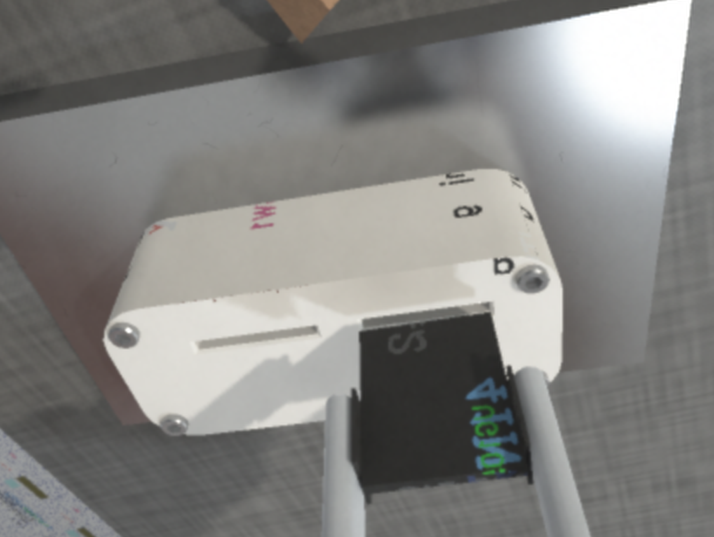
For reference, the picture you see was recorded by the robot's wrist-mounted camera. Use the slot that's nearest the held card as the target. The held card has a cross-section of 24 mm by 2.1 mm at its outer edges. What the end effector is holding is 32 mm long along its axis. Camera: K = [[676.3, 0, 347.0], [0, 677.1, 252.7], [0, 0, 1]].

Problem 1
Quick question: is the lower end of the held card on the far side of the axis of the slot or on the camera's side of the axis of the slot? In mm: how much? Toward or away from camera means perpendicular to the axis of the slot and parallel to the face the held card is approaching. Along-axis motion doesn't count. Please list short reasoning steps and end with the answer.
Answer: Leading end at x=424, y=324, slot at x=425, y=317
Gap along the axis ≈ 4.3 mm
Pushed straight in, it lands at x=422, y=308
Its miss has a component of 9.2 px towards the camera
Scale that way ≈ 3.83 px/mm
Offset = 9.2 / 3.83 = 2.4 mm
So: Camera's side, 2.4 mm

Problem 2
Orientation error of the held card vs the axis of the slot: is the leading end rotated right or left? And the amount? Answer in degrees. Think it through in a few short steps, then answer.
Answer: Leading end at x=424, y=324
30 mm back along its center line: x=443, y=470
If it were straight, that would be at x=443, y=470
The difference has a component of 0.0 px right
At about 6.84 px/mm, that's 0.0 / 6.84 = 0.0 mm
Its tail end leans asin(0.0 / 30) = 0° that way
So: 0°
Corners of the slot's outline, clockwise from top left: x=361, y=321, x=490, y=304, x=491, y=313, x=363, y=330
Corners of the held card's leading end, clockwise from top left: x=358, y=330, x=491, y=310, x=491, y=318, x=361, y=338
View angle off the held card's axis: 45°
